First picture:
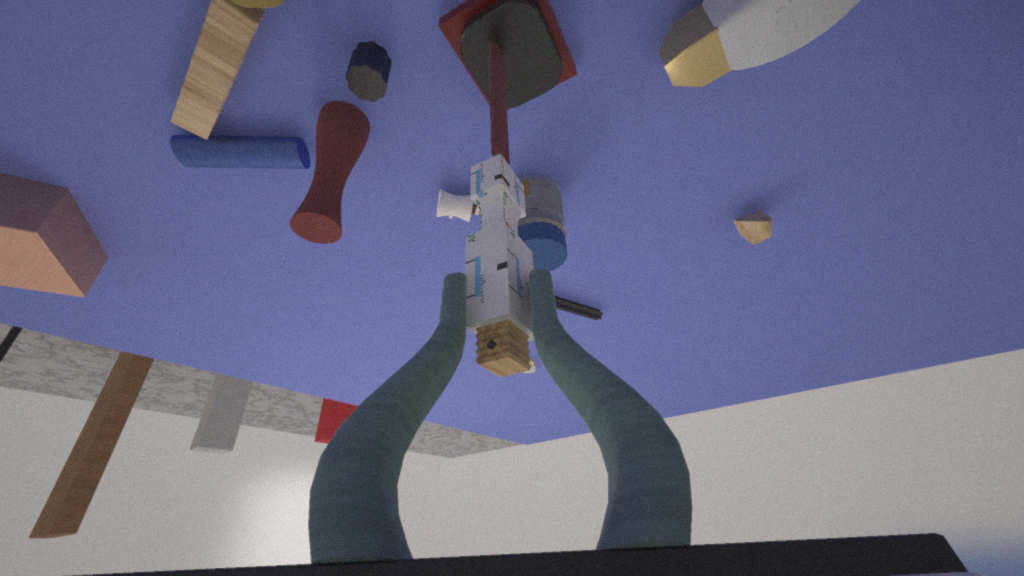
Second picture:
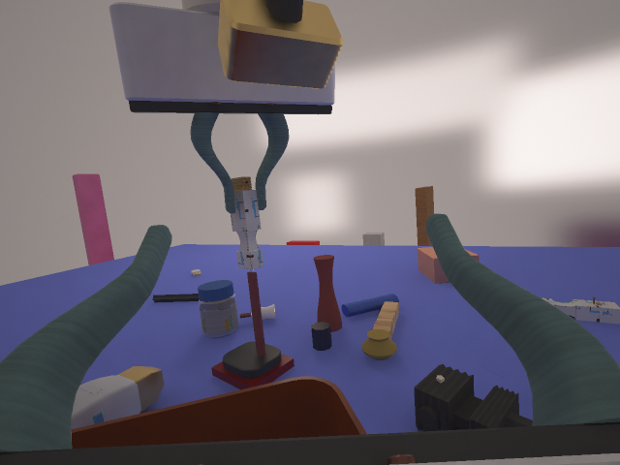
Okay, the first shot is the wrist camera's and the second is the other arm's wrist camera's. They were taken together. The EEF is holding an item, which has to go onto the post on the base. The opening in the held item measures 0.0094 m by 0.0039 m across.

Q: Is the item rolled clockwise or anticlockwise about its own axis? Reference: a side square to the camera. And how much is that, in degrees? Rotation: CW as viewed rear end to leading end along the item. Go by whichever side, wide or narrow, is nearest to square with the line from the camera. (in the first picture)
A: 28 deg anticlockwise
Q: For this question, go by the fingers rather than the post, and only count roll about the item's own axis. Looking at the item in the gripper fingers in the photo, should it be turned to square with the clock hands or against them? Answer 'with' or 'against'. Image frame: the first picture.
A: with
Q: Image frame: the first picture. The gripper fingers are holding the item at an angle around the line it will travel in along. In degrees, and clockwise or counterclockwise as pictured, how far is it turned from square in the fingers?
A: 27 degrees, counterclockwise
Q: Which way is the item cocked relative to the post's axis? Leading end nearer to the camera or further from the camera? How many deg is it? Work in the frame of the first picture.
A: 0 deg
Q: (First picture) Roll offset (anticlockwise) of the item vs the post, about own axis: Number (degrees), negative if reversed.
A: 0
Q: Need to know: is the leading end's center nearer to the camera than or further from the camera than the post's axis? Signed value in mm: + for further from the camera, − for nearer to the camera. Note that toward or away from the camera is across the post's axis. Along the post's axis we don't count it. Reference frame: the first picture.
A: +5.8
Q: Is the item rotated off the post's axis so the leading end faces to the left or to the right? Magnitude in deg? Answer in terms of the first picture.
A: 0 deg
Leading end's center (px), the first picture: [498, 177]
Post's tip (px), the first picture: [500, 157]
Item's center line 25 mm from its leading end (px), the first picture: [499, 234]
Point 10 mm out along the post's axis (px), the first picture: [501, 178]
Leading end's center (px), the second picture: [251, 267]
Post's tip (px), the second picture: [251, 272]
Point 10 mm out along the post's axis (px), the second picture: [250, 259]
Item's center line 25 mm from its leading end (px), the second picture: [247, 235]
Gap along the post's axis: 3.0 mm
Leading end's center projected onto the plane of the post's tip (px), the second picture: [251, 270]
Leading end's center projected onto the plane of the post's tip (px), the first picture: [497, 171]
